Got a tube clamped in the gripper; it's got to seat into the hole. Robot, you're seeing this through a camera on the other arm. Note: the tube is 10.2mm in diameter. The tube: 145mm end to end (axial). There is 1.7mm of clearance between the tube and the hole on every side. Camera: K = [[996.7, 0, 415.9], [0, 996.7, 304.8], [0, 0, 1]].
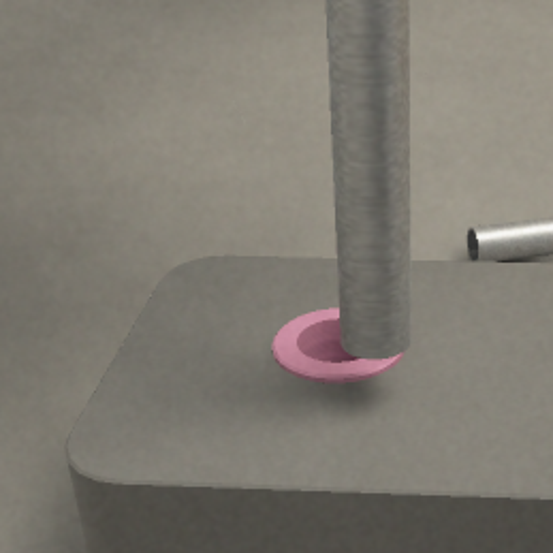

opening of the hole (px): (338, 339)
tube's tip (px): (375, 340)
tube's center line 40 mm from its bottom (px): (369, 67)
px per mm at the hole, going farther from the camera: 3.2
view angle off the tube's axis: 58°
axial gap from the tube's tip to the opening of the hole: 9 mm
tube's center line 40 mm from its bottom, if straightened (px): (369, 67)
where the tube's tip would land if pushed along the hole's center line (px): (377, 390)

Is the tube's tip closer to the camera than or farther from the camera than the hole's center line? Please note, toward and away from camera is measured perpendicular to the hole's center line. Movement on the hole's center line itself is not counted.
closer

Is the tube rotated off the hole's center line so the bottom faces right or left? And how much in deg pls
0°

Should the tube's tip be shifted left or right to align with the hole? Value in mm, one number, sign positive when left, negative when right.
6

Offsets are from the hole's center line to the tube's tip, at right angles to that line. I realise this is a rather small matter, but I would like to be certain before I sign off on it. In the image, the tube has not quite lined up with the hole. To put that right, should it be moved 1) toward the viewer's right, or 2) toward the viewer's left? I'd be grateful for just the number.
2
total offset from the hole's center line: 16 mm
